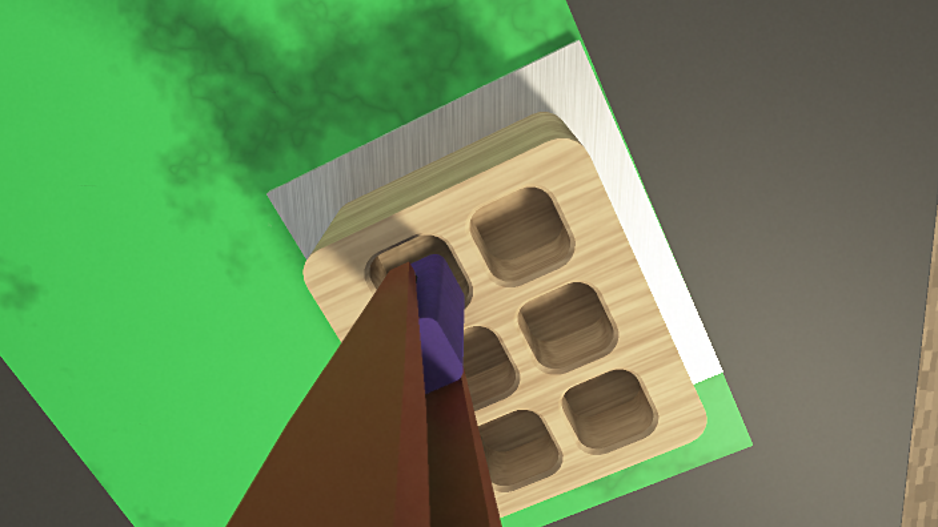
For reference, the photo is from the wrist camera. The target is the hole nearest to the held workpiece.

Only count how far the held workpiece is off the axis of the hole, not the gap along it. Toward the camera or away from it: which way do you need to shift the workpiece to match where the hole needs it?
Toward
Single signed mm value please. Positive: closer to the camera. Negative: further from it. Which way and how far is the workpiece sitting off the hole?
-1
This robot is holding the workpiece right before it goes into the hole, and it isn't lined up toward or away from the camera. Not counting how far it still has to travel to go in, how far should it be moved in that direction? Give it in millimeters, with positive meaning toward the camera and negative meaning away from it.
+1 mm
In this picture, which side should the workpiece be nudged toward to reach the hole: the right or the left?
It should be nudged toward the left.
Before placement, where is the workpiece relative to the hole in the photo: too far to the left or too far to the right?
It's too far to the right.
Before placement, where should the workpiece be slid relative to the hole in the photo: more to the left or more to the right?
It should be slid more to the left.
